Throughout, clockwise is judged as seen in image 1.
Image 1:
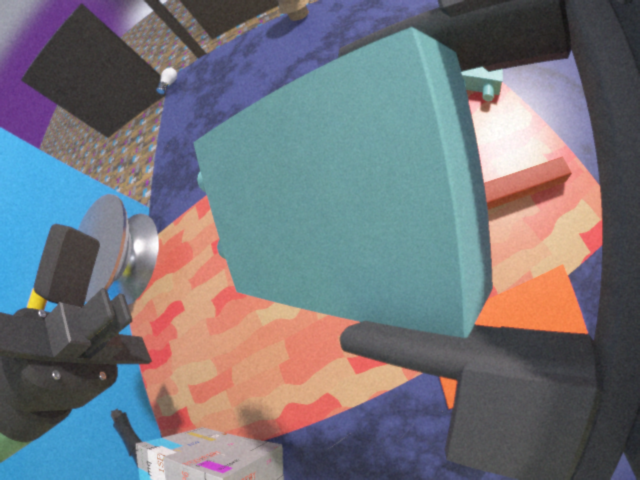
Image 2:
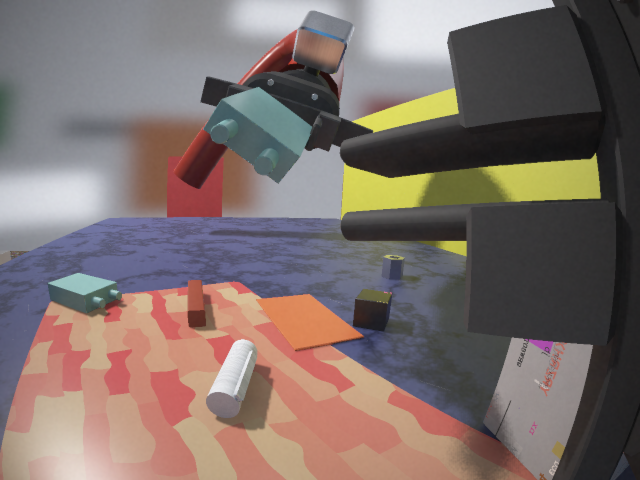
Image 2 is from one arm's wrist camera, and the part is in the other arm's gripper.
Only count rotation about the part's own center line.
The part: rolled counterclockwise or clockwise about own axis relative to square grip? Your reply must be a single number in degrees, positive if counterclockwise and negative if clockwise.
19
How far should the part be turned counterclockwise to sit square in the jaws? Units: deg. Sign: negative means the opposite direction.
-19
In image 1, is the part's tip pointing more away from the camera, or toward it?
Away
